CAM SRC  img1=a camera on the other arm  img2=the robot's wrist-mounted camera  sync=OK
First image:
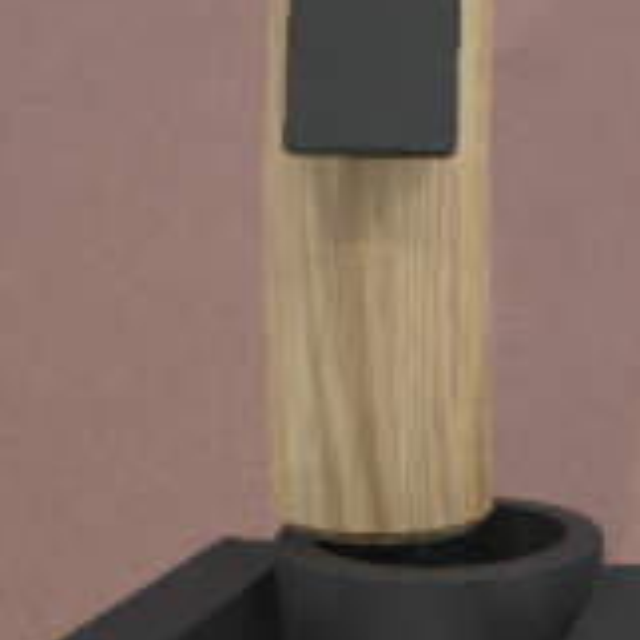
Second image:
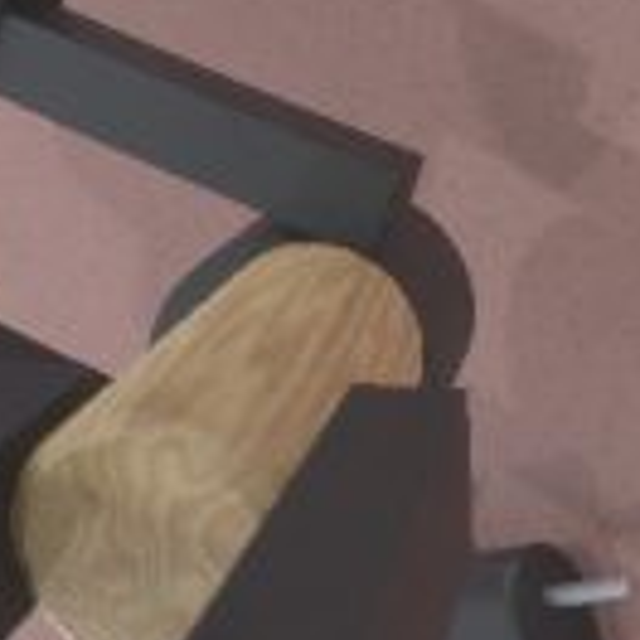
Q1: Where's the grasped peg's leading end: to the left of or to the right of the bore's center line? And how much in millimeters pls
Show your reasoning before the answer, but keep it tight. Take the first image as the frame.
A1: Tip at [384, 519], bore at [438, 531]
Gap along the axis ≈ 0.4 mm
Pushed straight in, it lands at [384, 522]
Its miss has a component of 53.7 px to the left
Scale that way ≈ 7.87 px/mm
Offset = 53.7 / 7.87 = 6.8 mm
Answer: Left, 6.8 mm

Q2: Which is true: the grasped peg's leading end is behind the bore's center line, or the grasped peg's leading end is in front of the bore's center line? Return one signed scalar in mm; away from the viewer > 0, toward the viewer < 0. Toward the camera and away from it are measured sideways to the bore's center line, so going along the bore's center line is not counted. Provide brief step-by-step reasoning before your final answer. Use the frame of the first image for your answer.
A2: The first image: tip at [384, 519], bore at [438, 531]
The second image: tip at [320, 342], bore at [287, 386]
Let g be the gap along the axis, d the offset away from the first image's camera, and s the offset to the right in the first image
s ≈ -6.8 mm
In the first image it looks 1.6 mm out along the axis: 0.97 g + 0.25 d + 0.01 s = 1.6
In the second image it looks -0.2 mm across the axis (right is positive): 0.8 d + 0.61 s = -0.2
Solving: g = 0.4 mm, d = 4.9 mm
Answer: +4.9

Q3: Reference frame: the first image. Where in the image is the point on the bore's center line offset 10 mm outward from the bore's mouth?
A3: [435, 452]

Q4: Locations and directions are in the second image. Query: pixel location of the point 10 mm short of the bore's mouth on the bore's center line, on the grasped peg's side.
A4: [269, 410]

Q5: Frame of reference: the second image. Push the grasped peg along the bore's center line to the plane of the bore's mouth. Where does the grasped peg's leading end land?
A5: [321, 341]

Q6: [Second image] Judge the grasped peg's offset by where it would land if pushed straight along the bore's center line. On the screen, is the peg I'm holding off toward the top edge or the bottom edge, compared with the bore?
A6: top

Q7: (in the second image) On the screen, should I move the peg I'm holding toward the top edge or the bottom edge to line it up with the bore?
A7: bottom
